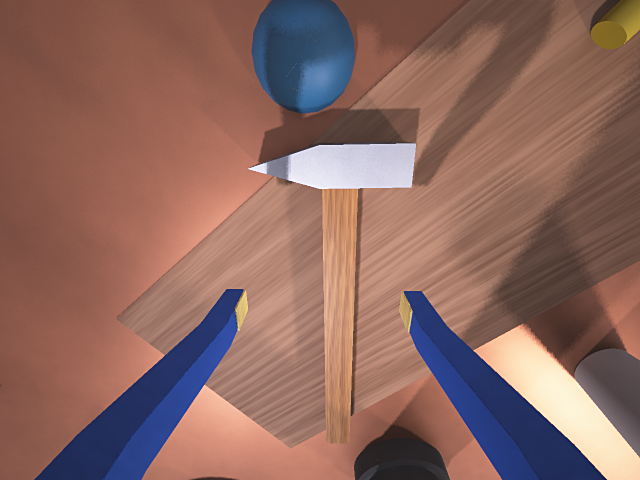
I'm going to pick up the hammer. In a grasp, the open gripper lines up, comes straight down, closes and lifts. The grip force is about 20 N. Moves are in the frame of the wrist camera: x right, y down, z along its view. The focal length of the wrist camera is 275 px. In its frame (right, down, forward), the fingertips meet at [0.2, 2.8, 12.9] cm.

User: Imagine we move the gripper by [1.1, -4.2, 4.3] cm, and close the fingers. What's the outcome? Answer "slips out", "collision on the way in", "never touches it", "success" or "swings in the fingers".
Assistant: success
